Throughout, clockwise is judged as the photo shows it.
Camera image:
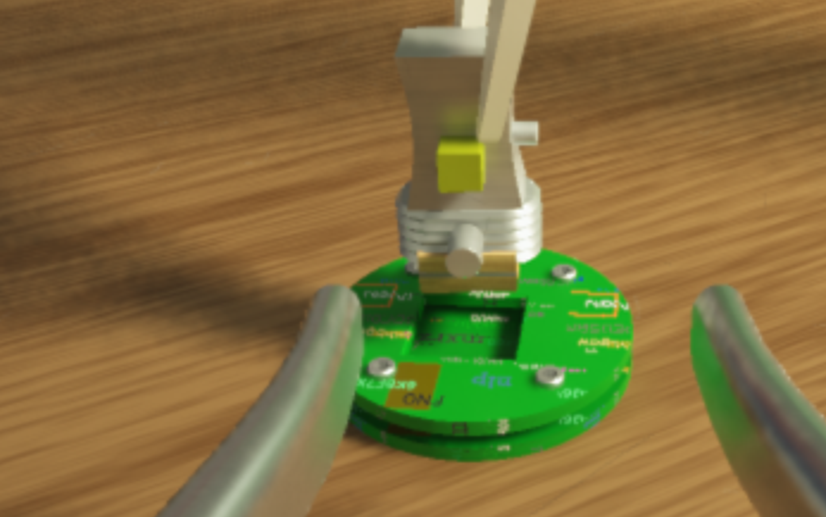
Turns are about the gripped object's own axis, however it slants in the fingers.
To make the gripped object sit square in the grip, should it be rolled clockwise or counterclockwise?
Counterclockwise
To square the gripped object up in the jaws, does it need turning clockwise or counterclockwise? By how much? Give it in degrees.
18.9° counterclockwise
